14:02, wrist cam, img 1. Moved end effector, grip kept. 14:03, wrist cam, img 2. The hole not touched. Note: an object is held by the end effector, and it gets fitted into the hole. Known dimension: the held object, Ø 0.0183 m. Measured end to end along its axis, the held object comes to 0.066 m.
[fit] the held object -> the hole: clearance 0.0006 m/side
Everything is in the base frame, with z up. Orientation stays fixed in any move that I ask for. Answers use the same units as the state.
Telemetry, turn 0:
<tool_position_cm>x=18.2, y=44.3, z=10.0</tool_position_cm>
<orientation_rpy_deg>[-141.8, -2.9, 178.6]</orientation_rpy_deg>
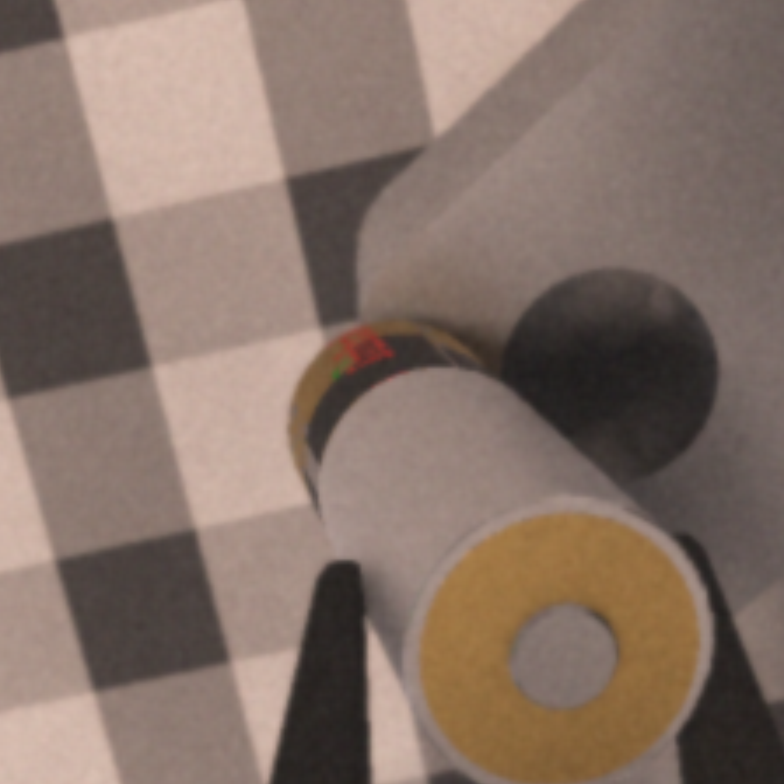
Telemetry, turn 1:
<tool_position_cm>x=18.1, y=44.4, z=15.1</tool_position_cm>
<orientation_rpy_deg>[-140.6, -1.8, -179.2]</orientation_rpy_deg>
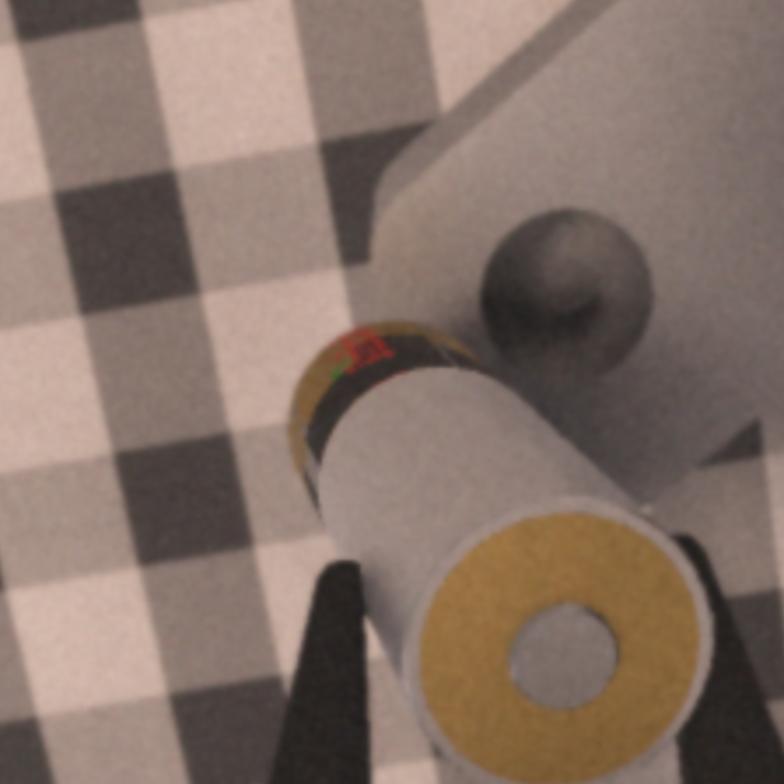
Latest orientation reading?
[-140.6, -1.8, -179.2]
